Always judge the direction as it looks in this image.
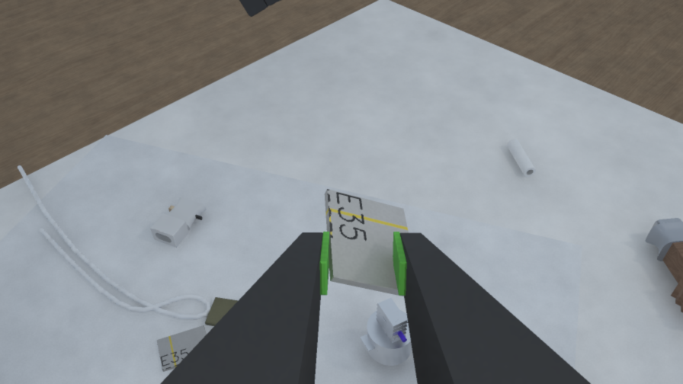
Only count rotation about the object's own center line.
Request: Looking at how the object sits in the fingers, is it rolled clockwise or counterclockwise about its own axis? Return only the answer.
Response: Clockwise
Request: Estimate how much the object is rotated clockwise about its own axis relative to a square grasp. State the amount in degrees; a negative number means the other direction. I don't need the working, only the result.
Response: +22.3
